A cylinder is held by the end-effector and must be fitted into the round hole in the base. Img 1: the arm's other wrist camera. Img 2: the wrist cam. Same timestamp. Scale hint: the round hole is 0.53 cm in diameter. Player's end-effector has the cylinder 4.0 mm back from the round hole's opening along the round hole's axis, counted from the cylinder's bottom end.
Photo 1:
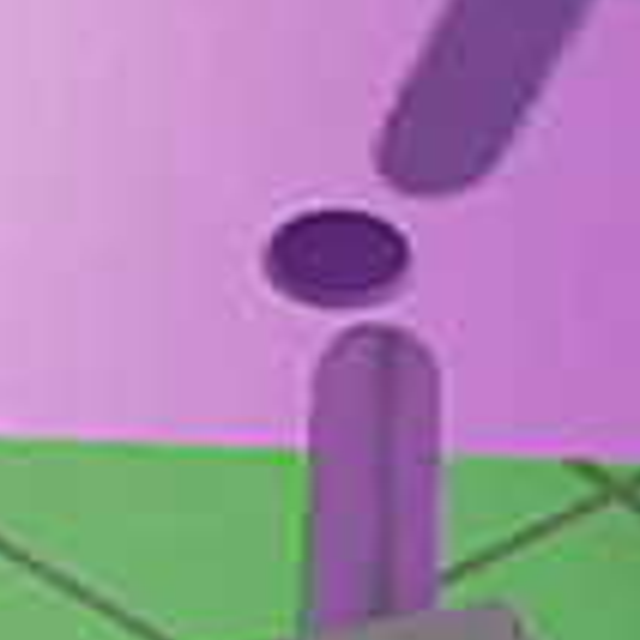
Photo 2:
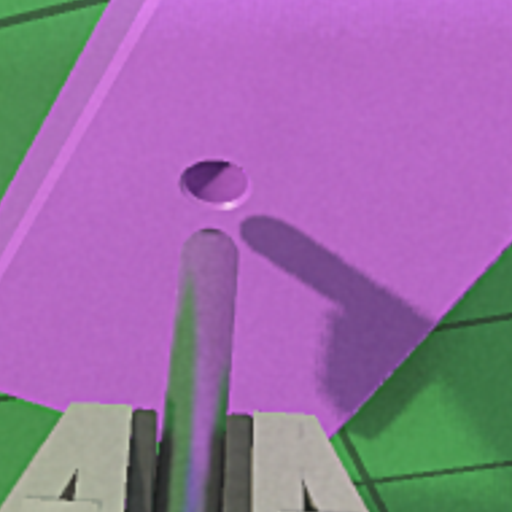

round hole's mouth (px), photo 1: [339, 260]
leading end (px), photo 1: [378, 336]
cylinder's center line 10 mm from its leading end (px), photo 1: [368, 562]
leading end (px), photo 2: [211, 235]
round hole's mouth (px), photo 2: [215, 185]
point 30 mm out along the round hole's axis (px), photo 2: [187, 504]
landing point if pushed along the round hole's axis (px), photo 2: [214, 199]
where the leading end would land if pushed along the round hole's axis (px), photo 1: [382, 252]

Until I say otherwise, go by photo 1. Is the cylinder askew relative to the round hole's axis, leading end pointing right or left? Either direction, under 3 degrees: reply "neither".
neither
